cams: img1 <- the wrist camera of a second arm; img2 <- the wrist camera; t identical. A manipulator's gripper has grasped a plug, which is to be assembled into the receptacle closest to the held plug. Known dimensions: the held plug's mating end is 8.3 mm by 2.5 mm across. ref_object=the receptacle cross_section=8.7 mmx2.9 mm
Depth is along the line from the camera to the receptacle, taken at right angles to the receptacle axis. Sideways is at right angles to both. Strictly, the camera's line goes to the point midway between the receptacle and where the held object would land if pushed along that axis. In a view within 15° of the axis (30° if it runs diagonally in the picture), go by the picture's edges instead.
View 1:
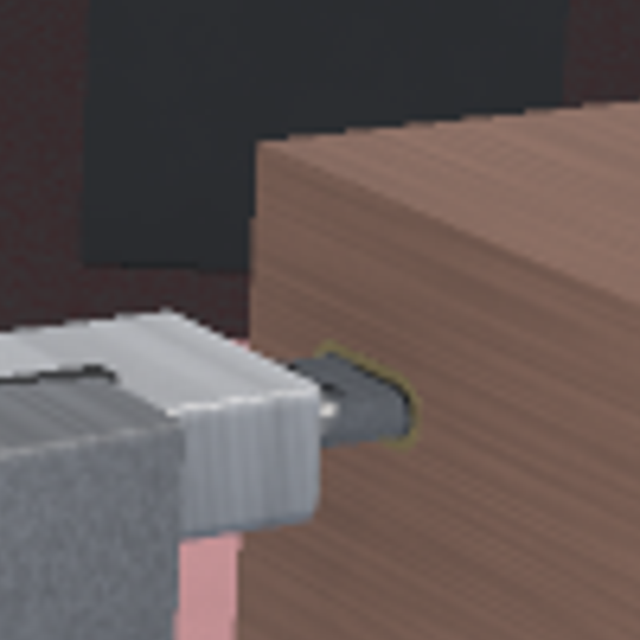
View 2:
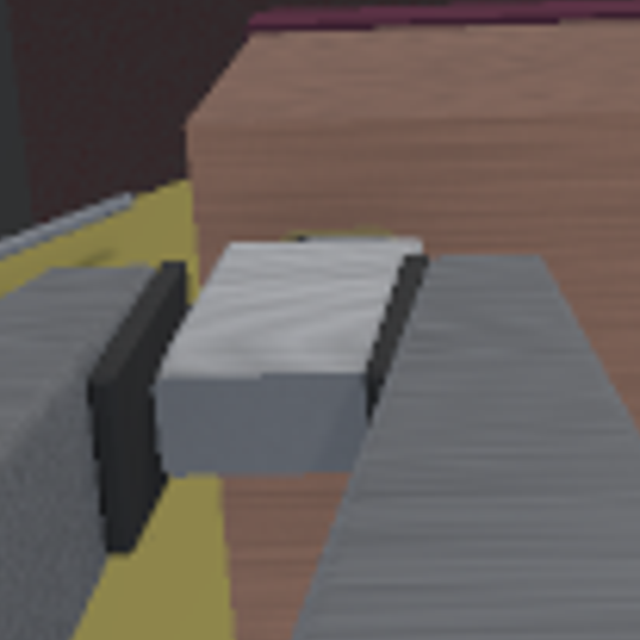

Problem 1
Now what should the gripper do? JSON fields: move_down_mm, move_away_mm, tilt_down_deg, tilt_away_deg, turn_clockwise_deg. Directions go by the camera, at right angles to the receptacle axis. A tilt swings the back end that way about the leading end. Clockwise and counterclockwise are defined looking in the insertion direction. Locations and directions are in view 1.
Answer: {"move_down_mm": 0.0, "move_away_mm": 0.0, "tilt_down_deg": 0, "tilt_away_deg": 0, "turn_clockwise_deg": 0}

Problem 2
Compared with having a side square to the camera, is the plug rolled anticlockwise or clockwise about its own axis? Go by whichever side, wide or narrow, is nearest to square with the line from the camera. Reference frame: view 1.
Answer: clockwise

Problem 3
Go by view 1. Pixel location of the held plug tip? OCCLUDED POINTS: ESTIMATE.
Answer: [363, 395]

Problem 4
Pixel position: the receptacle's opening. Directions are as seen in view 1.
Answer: [365, 395]

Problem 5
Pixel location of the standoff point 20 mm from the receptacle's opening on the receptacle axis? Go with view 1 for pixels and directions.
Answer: [17, 446]

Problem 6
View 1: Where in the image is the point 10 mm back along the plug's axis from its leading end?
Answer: [193, 420]

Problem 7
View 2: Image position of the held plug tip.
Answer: [340, 254]

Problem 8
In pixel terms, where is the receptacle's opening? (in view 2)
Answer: [339, 253]

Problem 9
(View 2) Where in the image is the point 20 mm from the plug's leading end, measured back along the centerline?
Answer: [301, 344]

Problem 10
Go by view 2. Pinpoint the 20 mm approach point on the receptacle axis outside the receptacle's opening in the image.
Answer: [301, 344]

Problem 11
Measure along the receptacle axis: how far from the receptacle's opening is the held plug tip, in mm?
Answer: 0 mm

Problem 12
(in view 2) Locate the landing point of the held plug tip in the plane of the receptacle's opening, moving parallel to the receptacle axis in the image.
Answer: [340, 253]

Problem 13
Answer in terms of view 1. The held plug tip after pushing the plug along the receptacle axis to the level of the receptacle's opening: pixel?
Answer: [365, 395]

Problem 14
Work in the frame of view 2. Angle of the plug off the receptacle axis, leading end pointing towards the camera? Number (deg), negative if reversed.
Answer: 0
